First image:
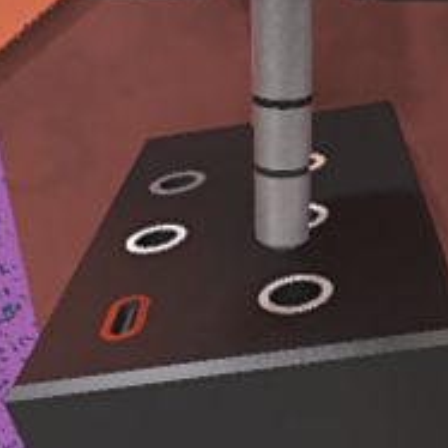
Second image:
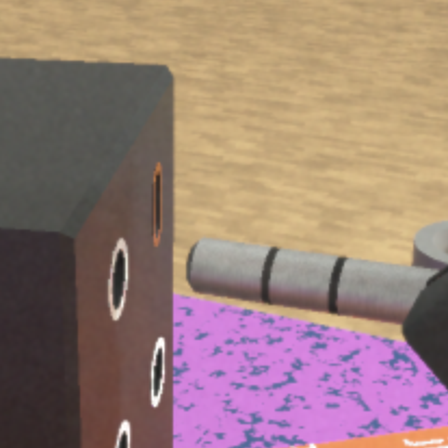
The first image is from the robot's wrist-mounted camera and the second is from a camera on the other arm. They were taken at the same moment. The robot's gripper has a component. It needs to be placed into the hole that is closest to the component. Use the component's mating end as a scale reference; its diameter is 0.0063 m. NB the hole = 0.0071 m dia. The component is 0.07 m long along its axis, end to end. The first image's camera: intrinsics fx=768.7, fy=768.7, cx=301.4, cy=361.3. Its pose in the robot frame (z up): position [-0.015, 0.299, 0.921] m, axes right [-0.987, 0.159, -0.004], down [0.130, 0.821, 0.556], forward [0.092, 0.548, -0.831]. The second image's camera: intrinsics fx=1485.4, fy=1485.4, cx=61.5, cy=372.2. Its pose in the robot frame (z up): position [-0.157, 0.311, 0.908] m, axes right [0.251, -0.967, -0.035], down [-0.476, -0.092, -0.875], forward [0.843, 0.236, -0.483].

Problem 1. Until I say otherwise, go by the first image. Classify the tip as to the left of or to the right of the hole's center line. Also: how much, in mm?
Left, 0.4 mm
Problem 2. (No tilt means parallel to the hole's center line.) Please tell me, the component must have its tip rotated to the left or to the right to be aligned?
To the right.
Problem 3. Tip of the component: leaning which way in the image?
Left
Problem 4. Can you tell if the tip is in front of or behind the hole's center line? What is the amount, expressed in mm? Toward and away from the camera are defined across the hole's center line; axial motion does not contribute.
In front, 2.6 mm
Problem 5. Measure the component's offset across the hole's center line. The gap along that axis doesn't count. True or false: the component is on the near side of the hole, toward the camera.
True
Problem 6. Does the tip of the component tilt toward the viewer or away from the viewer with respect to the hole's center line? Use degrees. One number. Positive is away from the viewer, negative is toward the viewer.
1
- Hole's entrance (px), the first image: (295, 293)
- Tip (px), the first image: (282, 241)
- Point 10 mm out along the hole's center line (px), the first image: (282, 221)
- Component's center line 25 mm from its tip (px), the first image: (282, 15)
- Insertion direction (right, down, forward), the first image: [0.16, 0.82, 0.55]
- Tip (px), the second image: (192, 264)
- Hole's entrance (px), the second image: (118, 279)
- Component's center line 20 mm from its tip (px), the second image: (367, 289)
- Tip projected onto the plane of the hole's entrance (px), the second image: (118, 258)
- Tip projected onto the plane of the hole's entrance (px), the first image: (294, 303)
